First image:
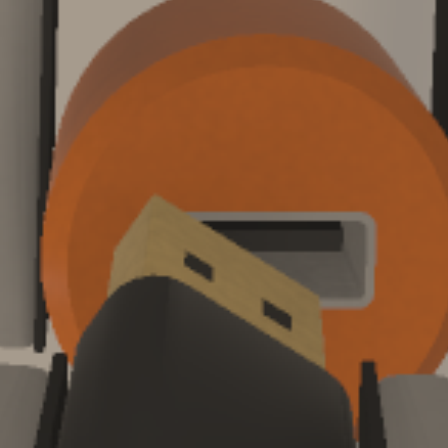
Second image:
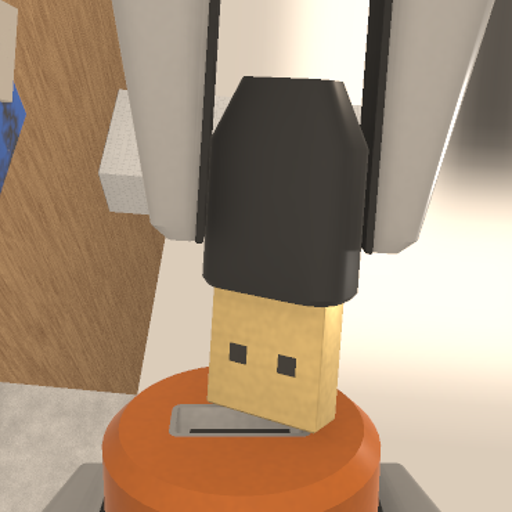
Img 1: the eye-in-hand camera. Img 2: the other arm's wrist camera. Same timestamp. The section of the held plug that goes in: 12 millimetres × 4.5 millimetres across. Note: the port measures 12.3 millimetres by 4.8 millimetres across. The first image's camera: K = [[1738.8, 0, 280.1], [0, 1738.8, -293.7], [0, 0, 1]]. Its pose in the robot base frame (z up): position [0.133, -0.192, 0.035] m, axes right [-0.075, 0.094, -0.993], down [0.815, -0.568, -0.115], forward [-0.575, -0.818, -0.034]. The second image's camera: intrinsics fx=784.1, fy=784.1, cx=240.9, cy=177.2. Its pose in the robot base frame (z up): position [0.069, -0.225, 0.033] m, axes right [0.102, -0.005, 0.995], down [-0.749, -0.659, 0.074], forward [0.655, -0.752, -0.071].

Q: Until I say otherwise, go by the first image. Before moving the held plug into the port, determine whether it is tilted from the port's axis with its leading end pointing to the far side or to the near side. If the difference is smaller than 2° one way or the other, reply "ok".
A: Near side

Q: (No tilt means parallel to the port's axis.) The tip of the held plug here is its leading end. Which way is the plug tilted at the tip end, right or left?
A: Right

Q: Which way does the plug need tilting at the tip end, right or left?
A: Left

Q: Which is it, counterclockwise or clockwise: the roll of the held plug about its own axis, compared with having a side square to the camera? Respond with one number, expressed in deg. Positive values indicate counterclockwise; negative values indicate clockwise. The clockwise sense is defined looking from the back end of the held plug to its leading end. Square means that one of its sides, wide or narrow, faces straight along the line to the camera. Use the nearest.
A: -32

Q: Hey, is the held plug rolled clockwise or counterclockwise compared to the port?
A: Clockwise

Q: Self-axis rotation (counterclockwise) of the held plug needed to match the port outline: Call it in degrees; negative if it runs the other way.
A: 32

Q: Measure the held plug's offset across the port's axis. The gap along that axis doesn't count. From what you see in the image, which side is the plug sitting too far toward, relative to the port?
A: The left

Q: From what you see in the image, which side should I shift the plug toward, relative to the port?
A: The right

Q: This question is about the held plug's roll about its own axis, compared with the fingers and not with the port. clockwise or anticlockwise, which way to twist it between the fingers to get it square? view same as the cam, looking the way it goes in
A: anticlockwise
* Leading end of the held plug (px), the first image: (217, 273)
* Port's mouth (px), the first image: (265, 260)
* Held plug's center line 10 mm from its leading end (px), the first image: (214, 362)
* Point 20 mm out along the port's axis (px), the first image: (297, 396)
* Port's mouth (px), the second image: (240, 420)
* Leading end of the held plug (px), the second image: (269, 411)
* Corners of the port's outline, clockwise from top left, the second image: (178, 407), (301, 407), (305, 433), (174, 433)
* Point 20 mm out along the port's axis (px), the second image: (239, 220)
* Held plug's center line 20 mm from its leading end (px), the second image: (283, 206)
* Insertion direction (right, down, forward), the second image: [0.00, 0.97, 0.23]
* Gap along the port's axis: 1 mm
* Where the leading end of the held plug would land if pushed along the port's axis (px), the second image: (269, 416)
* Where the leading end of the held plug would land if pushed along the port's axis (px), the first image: (217, 270)

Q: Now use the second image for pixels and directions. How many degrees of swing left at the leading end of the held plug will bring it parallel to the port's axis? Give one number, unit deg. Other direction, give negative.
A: -3
